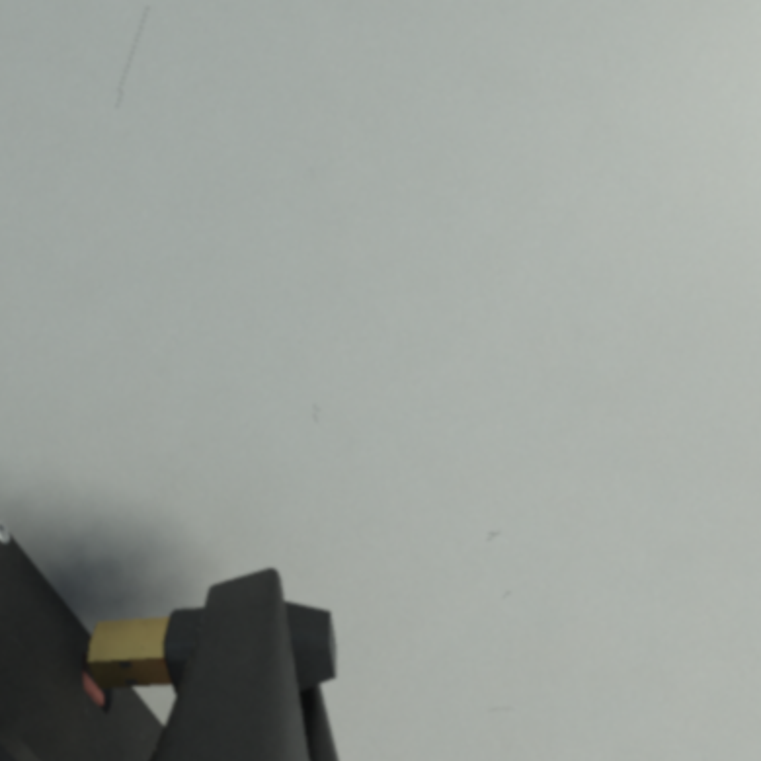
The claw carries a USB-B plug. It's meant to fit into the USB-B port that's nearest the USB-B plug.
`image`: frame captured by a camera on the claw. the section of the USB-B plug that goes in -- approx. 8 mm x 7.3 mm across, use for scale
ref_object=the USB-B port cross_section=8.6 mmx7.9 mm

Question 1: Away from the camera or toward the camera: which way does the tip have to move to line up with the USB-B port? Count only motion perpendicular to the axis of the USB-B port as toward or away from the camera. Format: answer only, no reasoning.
Away
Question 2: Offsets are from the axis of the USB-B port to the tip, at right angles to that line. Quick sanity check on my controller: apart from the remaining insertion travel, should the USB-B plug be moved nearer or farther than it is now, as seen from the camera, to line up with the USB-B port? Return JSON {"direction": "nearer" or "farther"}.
{"direction": "farther"}
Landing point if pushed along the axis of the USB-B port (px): [80, 666]
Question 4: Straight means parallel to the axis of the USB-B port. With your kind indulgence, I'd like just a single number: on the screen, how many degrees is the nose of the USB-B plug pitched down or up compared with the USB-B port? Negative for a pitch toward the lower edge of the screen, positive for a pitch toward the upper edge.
+21°
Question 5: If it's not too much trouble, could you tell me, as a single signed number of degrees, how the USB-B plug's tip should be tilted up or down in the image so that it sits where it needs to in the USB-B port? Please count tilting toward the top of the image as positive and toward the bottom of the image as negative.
-21°
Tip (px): [97, 657]
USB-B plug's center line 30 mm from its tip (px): [296, 646]
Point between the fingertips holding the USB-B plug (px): [262, 620]
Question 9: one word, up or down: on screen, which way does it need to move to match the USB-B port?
down
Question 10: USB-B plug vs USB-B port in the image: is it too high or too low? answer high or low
high
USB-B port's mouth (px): [96, 684]
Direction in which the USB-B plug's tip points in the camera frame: [-0.97, 0.09, 0.22]
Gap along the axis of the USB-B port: 3.0 mm
